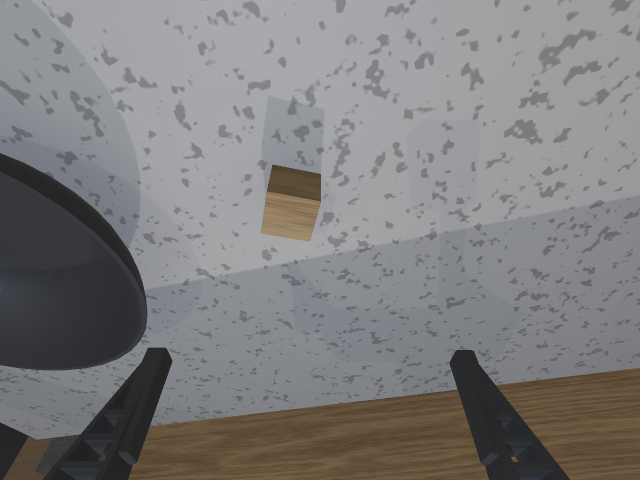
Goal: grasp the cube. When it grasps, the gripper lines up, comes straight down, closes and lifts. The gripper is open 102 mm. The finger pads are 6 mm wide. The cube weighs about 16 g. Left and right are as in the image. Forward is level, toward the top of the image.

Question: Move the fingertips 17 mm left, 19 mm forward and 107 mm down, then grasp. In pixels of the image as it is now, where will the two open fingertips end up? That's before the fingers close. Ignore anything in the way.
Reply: (193, 164) and (374, 167)

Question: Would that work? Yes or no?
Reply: No

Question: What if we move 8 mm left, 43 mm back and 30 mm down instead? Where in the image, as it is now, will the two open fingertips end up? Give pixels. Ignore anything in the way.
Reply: (199, 346) and (398, 348)

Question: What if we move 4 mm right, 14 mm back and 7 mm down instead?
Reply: (195, 357) and (446, 359)

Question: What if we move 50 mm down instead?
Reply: (205, 257) and (420, 260)

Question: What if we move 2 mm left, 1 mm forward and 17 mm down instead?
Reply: (177, 312) and (434, 315)
